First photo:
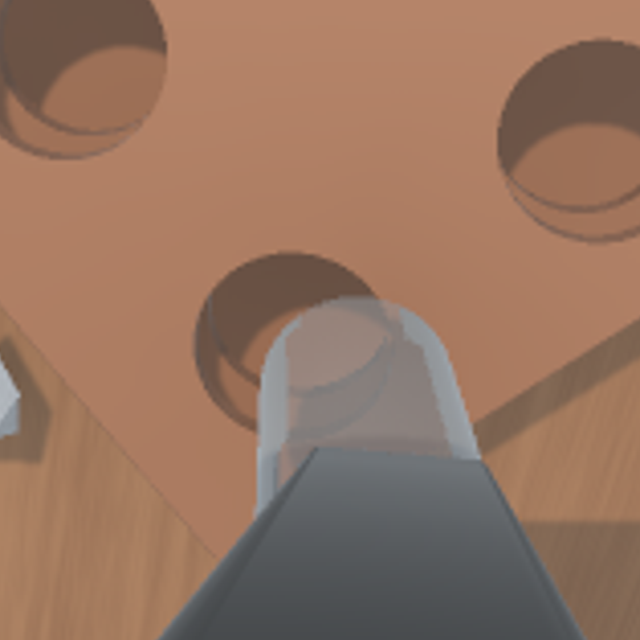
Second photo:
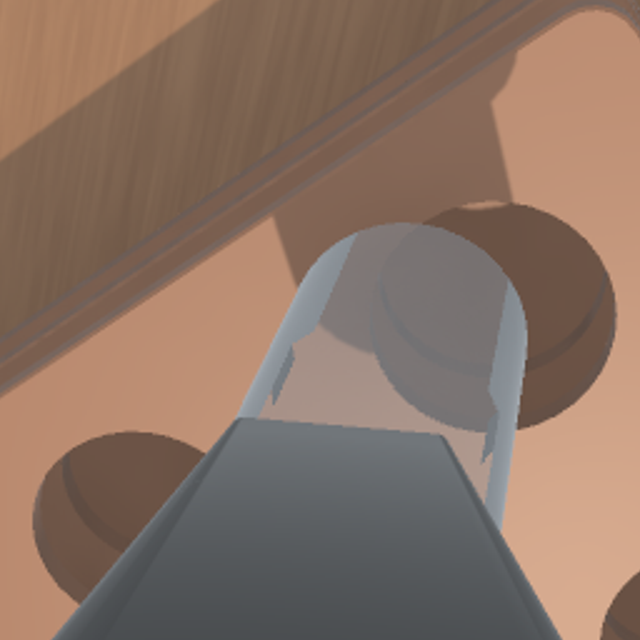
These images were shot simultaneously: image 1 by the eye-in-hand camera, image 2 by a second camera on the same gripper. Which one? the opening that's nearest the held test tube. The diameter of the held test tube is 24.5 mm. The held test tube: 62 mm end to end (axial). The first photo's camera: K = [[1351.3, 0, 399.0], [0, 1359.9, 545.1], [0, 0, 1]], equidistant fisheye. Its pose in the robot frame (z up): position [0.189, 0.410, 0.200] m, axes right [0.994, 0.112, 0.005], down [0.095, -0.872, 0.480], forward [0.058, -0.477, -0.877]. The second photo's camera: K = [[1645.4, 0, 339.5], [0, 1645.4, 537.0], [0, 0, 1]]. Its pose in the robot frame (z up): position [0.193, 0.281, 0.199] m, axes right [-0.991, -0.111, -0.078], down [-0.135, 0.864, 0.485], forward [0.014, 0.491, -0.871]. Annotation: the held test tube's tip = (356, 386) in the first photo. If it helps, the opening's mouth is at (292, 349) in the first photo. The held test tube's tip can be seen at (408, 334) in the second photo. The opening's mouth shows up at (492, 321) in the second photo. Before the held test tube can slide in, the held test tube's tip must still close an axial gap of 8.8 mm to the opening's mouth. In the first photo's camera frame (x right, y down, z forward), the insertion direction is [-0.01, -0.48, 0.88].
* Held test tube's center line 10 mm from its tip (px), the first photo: (360, 417)
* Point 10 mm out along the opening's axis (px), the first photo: (287, 376)
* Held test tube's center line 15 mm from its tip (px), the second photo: (390, 393)
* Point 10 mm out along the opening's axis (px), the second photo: (492, 357)
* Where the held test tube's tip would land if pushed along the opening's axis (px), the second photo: (412, 303)
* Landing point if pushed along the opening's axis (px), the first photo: (358, 361)
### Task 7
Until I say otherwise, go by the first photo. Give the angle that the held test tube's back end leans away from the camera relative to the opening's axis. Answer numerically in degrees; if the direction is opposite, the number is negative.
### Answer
-1
